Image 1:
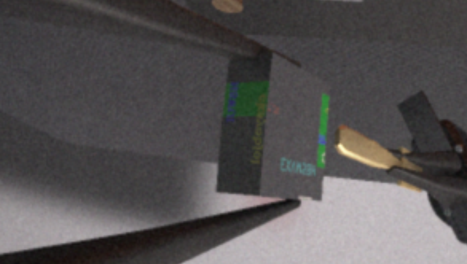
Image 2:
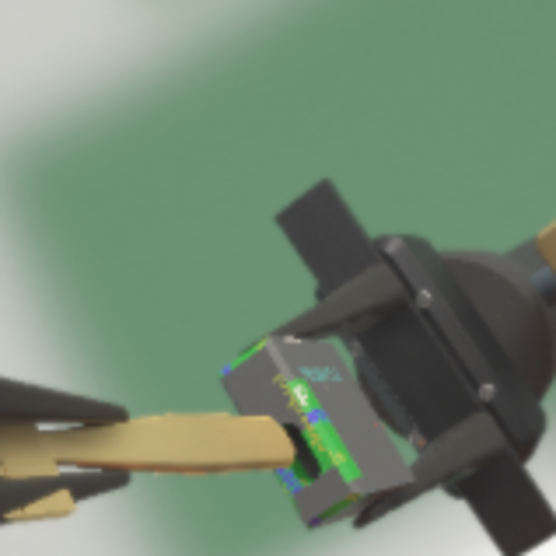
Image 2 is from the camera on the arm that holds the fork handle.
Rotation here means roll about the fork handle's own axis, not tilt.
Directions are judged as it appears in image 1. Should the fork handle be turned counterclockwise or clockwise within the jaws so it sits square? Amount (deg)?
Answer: Counterclockwise, 29°
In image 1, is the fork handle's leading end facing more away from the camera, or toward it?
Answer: Toward
